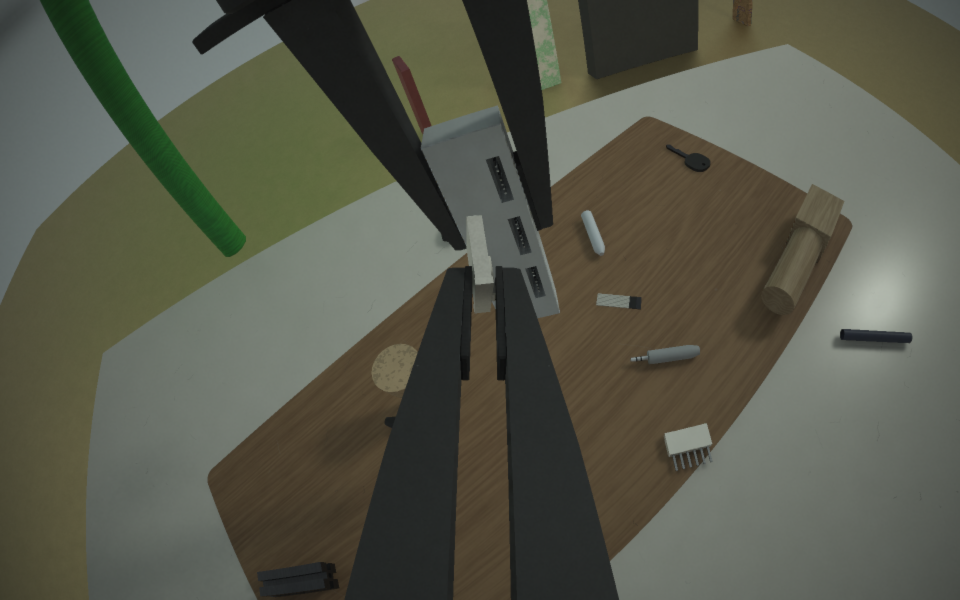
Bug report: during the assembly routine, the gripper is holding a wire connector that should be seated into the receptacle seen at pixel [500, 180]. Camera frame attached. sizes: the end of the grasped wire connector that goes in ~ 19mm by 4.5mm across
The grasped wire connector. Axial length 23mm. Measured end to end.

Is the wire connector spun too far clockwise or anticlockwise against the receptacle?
clockwise

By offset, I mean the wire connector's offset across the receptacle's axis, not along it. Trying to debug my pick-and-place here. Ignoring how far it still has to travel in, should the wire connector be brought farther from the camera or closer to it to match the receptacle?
Closer

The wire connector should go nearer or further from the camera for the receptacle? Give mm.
Nearer, 3.5 mm.

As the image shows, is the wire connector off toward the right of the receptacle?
No

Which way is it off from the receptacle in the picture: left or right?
Left

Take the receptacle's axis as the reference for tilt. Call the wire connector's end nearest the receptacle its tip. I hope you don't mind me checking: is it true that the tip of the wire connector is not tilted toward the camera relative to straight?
No

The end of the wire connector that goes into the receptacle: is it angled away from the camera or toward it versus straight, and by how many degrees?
Toward the camera, 19°

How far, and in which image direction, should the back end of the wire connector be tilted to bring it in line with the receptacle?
5° to the left

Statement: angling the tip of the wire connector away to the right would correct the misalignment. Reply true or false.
true
